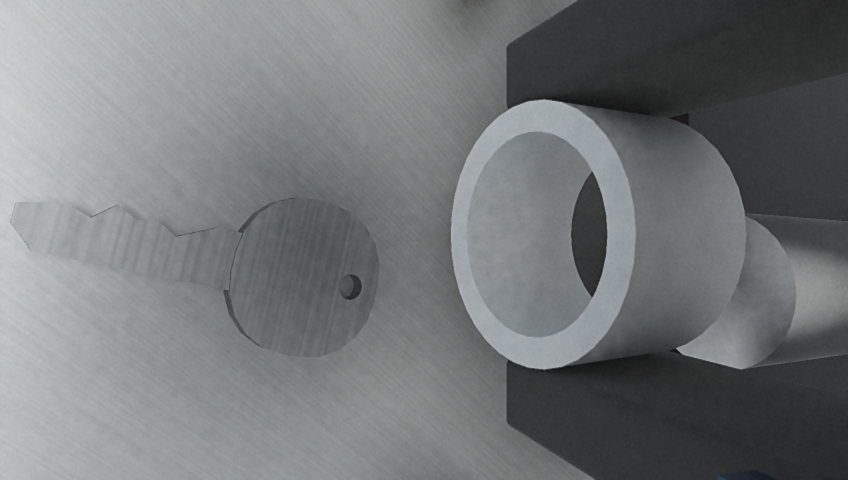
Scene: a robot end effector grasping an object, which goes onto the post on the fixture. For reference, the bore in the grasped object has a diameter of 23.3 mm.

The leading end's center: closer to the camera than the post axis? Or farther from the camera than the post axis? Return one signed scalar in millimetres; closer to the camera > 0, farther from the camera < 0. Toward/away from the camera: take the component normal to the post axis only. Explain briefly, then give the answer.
Leading end at [636, 234], post at [716, 290]
Gap along the axis ≈ 18.2 mm
Pushed straight on, it lands at [720, 238]
Its miss has a component of 4.2 px closer to the camera
Scale that way ≈ 6.31 px/mm
Offset = 4.2 / 6.31 = 0.7 mm
=> 0.7
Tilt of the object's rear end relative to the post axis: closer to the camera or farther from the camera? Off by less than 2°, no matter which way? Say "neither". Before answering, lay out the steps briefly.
If it were straight, the object would be seen about 39° from end-on
It's seen about 39° from end-on
Its rear end leans 39 - 39 = 0°
=> neither
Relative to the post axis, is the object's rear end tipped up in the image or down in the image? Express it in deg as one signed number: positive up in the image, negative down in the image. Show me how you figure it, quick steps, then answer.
Leading end at [636, 234]
10 mm back along its center line: [582, 234]
If it were straight, that would be at [582, 232]
The difference has a component of 2.4 px down in the image
At about 8.25 px/mm, that's 2.4 / 8.25 = 0.3 mm
Its rear end leans asin(0.3 / 10) = 2° that way, so its leading end points up in the image
=> -2
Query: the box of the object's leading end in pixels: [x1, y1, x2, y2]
[554, 116, 746, 352]
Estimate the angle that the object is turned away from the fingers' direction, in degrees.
75°
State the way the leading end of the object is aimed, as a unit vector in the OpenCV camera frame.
[0.83, 0.00, 0.55]
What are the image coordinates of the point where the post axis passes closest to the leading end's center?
[632, 292]
